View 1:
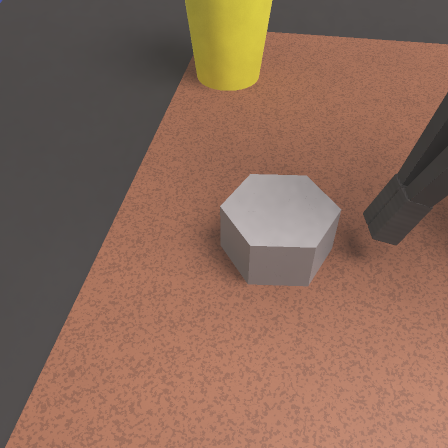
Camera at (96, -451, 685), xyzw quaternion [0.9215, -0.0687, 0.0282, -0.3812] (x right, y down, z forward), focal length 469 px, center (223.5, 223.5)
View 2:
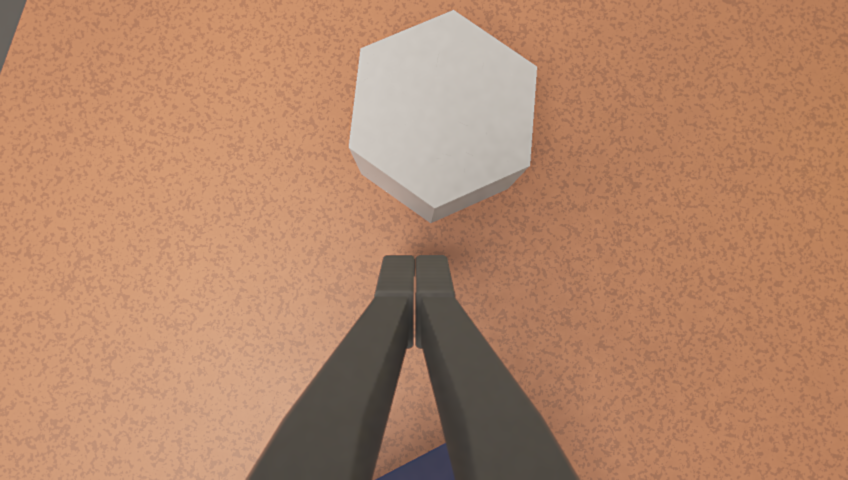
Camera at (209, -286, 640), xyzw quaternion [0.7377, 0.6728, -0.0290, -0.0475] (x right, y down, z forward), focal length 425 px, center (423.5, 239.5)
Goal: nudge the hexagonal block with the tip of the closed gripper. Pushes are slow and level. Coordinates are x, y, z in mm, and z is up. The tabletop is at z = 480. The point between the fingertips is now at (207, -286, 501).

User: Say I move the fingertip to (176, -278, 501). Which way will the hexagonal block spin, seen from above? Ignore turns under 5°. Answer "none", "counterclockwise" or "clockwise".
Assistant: none
